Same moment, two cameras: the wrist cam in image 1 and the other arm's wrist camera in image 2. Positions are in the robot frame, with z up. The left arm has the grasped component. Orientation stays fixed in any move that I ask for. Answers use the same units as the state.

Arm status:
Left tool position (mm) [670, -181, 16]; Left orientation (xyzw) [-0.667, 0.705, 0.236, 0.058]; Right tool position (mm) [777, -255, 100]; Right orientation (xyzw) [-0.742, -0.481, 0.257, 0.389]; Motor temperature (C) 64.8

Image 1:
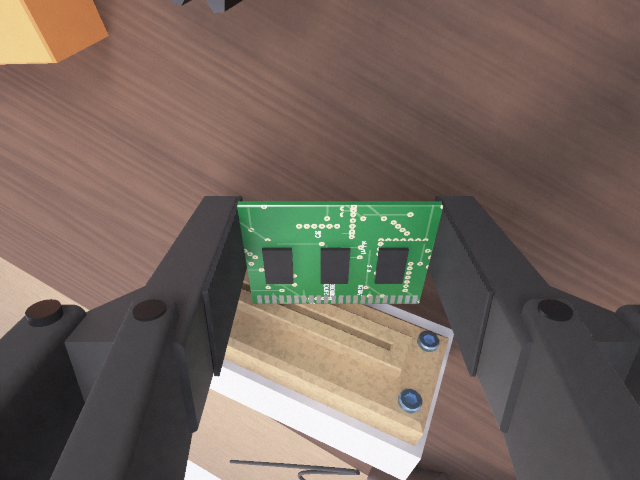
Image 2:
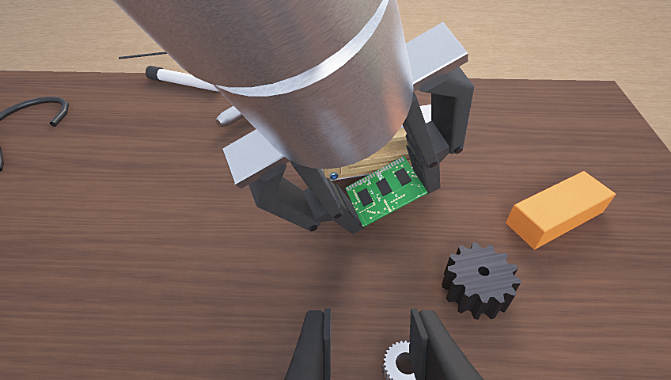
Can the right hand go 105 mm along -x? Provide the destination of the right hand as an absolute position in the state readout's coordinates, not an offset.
[672, -255, 100]

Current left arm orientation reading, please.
[-0.667, 0.705, 0.236, 0.058]
